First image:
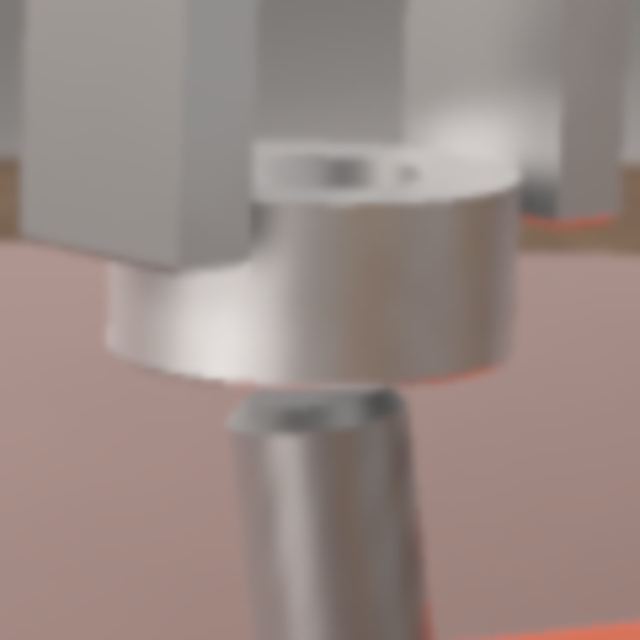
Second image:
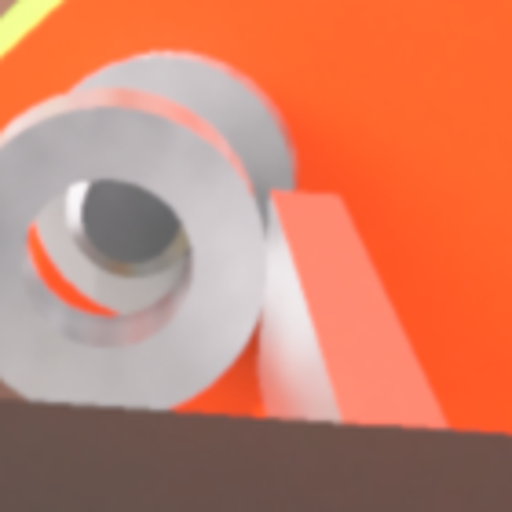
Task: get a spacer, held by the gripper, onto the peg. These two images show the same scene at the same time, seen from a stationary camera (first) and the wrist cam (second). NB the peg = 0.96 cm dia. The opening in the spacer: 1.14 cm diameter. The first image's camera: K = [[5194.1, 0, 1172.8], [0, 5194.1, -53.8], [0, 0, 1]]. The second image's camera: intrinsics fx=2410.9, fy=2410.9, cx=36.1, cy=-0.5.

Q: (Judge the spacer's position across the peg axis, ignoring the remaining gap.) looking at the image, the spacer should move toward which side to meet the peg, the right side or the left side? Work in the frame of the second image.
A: the right side

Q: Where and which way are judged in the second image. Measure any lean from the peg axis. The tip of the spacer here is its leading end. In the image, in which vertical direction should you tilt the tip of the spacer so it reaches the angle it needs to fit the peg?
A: Down

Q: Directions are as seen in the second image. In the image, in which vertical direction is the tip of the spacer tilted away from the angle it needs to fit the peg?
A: Up

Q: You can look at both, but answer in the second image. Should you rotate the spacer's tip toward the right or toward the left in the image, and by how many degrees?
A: Toward the right, 6°

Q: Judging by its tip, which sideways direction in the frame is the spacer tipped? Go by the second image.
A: Left

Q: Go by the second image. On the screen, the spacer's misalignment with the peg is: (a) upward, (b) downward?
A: (b) downward

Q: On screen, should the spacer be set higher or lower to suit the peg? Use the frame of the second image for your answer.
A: higher
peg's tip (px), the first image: [315, 391]
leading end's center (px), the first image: [312, 351]
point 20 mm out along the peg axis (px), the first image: [273, 20]
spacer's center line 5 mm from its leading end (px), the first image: [315, 258]
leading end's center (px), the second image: [109, 236]
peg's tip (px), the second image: [131, 212]
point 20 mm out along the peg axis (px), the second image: [95, 243]
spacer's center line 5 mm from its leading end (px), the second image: [108, 250]
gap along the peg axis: 3 mm
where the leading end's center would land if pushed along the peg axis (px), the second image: [113, 232]
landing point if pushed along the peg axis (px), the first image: [317, 398]

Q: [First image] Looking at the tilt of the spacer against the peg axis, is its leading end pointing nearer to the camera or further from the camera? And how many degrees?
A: nearer, 1 deg

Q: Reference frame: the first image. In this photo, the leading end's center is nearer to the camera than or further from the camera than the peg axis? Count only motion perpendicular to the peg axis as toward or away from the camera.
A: nearer
